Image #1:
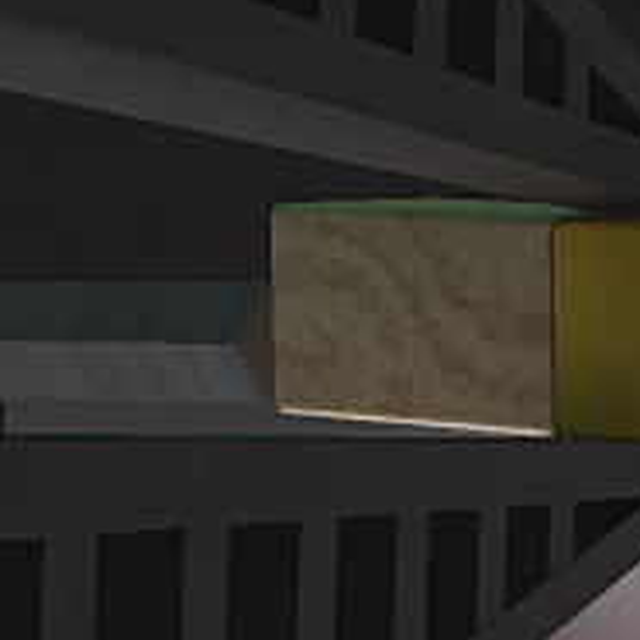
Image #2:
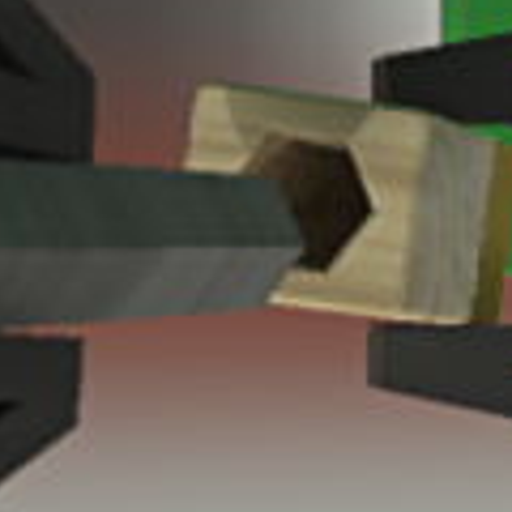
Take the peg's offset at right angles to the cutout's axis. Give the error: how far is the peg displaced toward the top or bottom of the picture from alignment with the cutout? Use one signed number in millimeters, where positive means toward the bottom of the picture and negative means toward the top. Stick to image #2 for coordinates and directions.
+3 mm
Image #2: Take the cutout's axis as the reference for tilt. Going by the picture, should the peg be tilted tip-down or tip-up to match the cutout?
tip-down
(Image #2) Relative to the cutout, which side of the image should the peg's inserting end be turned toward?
Left
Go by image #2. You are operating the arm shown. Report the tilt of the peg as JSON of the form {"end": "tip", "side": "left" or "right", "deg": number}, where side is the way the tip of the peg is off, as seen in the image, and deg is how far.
{"end": "tip", "side": "right", "deg": 2}
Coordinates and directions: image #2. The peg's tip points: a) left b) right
b
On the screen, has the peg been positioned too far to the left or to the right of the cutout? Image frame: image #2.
It has been positioned too far to the left.
